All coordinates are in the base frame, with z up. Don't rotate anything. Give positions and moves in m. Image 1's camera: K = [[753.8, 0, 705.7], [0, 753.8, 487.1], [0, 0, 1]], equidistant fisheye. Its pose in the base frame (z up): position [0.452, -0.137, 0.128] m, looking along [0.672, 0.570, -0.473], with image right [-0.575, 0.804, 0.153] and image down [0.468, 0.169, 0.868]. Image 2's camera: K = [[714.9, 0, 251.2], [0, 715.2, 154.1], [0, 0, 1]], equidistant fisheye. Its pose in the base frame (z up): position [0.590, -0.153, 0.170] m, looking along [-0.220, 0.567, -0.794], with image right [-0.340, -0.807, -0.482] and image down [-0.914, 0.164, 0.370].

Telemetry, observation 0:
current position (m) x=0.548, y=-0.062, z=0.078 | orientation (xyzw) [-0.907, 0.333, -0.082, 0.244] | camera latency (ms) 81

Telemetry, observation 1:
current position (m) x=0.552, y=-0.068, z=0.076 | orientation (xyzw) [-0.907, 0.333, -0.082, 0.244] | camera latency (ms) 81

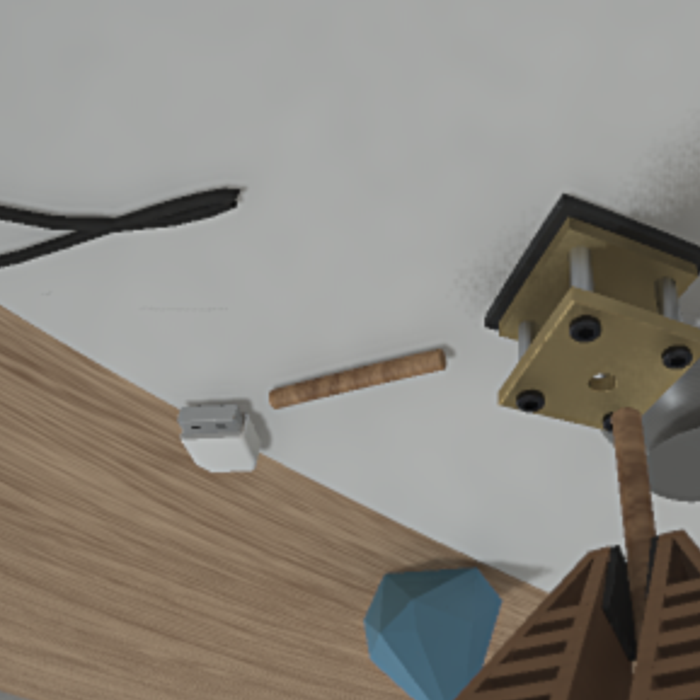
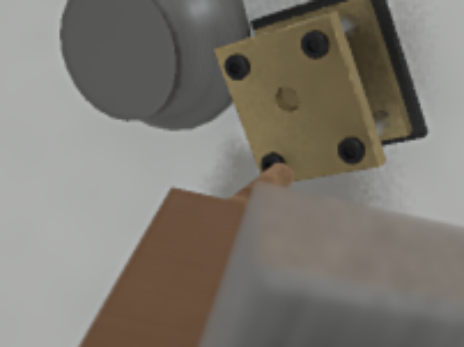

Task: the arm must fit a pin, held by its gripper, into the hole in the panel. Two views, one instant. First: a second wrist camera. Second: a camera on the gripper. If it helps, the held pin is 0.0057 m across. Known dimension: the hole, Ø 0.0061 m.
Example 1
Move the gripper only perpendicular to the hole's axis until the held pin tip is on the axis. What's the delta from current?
x=0.012, y=0.003, z=0.000
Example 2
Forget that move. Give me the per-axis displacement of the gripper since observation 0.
x=0.004, y=-0.006, z=-0.002
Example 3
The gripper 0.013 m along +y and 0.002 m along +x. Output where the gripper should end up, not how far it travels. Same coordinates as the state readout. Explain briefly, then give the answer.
Now at x=0.552, y=-0.068, z=0.076
Move by x=0.002, y=0.013, z=0.000
x: 0.552 + 0.002 = 0.554
y: -0.068 + 0.013 = -0.055
z: 0.076 + 0.000 = 0.076
=> x=0.554, y=-0.055, z=0.076
